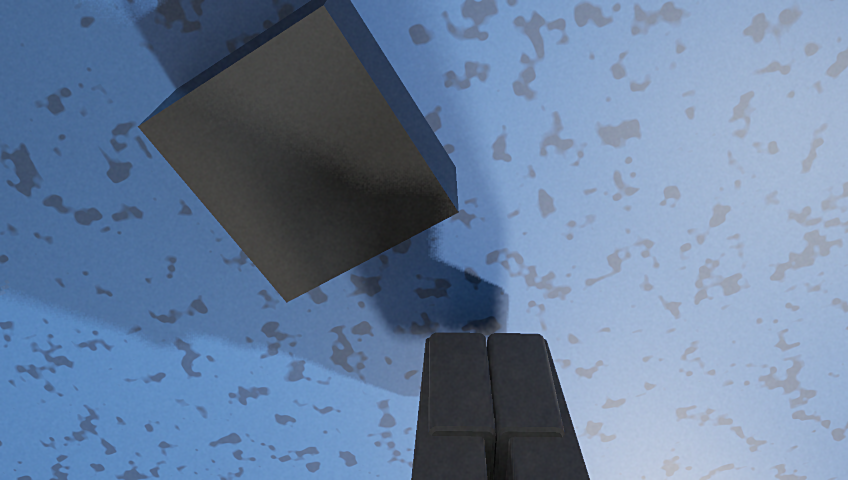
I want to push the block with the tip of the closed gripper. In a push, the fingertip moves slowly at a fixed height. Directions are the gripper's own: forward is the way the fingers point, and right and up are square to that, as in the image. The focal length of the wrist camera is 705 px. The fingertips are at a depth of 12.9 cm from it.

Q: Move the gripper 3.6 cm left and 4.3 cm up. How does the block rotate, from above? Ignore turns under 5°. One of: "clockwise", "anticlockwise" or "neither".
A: clockwise
